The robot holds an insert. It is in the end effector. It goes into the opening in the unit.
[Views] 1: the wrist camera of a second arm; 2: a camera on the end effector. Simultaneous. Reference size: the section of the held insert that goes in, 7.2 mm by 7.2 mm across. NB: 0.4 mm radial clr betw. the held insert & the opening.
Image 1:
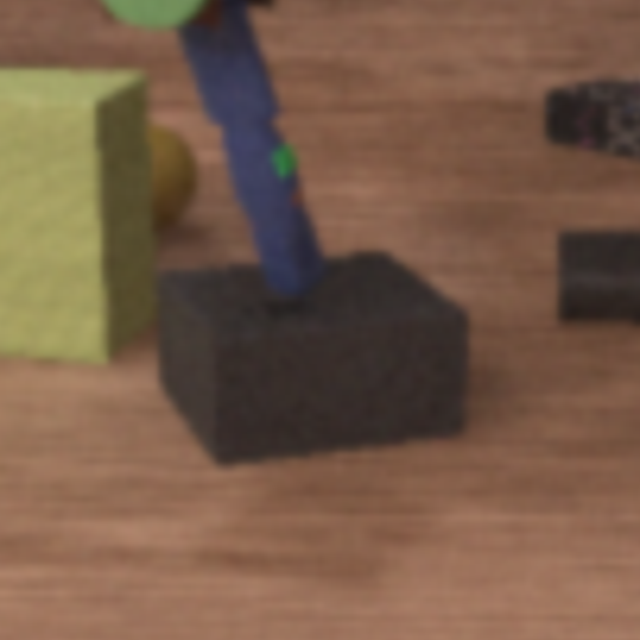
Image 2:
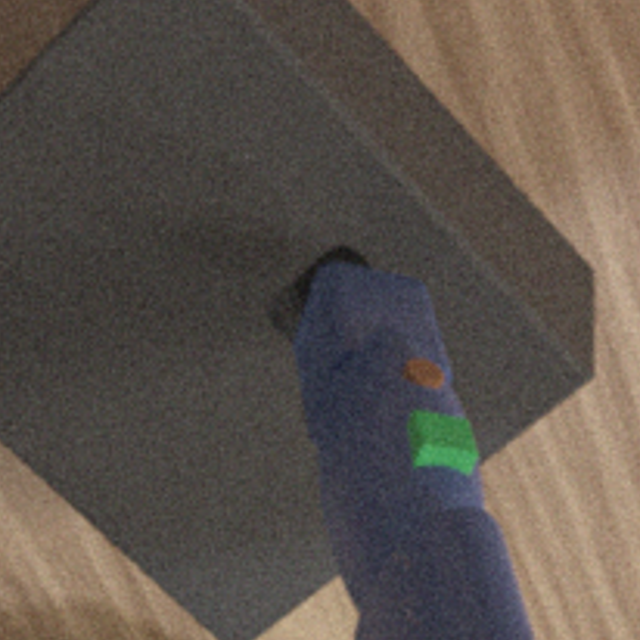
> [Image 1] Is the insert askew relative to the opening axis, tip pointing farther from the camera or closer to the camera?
Farther

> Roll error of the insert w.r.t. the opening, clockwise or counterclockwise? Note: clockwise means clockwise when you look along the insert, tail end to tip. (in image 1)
Counterclockwise

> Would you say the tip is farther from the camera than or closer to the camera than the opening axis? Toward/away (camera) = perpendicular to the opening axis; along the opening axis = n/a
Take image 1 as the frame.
Closer

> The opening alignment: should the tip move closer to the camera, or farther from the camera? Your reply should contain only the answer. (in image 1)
Farther

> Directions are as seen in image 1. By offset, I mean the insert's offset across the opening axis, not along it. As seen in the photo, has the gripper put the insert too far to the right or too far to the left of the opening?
It has put it too far to the right.

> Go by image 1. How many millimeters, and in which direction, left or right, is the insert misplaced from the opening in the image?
1.8 mm, right

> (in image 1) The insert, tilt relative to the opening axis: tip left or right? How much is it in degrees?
Right, 17°

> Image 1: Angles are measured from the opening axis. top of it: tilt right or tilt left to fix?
right
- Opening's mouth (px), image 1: x=289, y=308
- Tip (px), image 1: x=300, y=285
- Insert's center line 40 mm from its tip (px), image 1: x=218, y=42
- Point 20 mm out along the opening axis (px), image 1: x=288, y=182
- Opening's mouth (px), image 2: x=342, y=316
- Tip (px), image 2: x=355, y=304
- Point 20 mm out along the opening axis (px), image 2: x=295, y=448
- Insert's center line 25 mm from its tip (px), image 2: x=417, y=564
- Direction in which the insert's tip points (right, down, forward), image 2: [-0.17, -0.62, 0.76]
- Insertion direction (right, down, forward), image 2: [0.09, -0.46, 0.89]
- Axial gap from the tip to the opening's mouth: 4.6 mm
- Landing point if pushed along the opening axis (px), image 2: x=364, y=278
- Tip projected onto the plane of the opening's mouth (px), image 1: x=301, y=313

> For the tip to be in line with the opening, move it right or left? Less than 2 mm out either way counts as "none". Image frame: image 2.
none

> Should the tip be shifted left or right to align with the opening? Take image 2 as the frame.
Left

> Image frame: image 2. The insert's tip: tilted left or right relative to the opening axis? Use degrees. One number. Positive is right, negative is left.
-17

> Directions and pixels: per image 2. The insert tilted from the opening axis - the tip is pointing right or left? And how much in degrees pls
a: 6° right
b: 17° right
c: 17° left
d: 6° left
c
